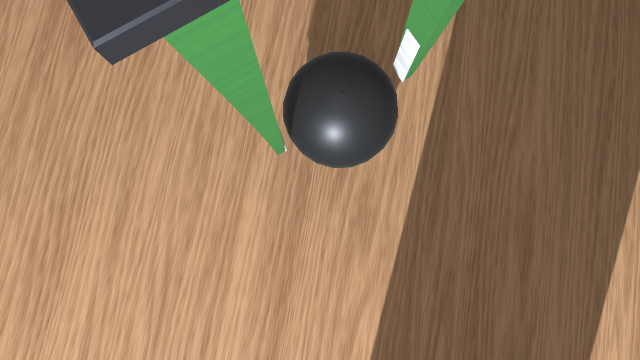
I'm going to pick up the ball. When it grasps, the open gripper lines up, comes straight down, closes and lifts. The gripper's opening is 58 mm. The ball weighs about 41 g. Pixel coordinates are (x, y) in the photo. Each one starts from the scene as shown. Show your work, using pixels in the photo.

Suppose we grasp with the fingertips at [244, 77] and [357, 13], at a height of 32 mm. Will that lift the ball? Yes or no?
Way in: clear.
Between the pads: nothing. They close 4 mm to the side of it.
Answer: No

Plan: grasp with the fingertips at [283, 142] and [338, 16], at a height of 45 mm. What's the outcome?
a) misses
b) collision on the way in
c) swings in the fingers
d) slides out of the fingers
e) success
Way in: clear.
The fingers overlap it by 4 mm from their tips.
They meet a corner or a slope.
That's too steep for friction to hold.
Answer: d
